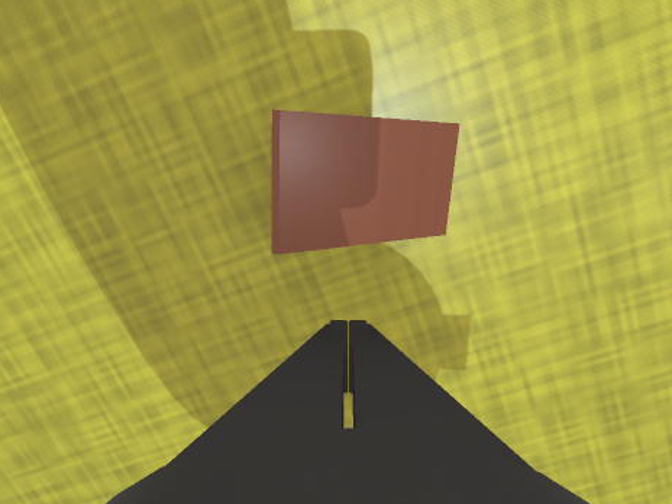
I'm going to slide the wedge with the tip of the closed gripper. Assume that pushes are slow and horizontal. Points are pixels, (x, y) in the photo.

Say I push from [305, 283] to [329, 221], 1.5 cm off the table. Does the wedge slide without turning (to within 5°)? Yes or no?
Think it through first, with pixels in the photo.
In the photo, it goes mostly up.
The center of mass is at [347, 179].
The push's line passes through the center of mass.
Pushing up, through the center of mass, slides it with almost no turn.
Answer: Yes
